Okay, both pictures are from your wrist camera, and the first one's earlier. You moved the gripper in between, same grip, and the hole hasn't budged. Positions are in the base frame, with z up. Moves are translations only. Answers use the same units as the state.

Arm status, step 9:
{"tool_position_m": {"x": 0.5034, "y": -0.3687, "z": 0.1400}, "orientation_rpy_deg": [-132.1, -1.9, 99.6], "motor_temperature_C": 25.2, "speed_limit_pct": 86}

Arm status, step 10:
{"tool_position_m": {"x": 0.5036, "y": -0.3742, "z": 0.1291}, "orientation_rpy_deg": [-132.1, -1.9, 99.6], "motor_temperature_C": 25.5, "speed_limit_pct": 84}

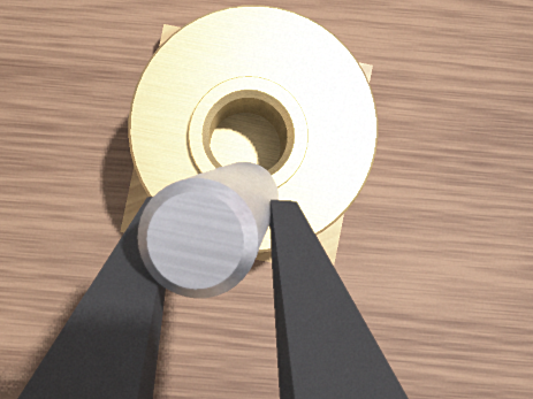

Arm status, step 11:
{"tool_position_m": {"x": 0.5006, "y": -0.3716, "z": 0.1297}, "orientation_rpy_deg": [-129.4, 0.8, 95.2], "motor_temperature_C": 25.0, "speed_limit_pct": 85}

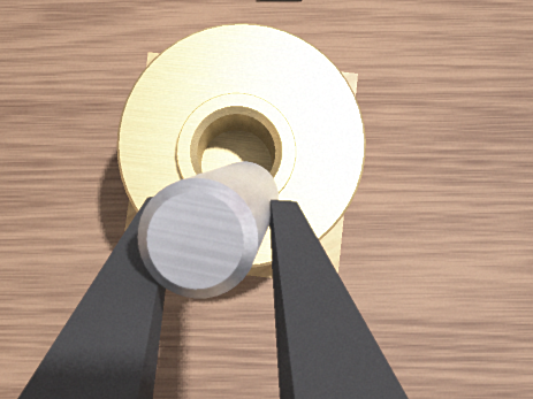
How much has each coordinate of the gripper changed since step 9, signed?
{"x": -0.0028, "y": -0.0029, "z": -0.0103}

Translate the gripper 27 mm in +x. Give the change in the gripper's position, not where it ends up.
{"x": 0.0270, "y": 0.0000, "z": 0.0000}

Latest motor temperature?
25.0 C
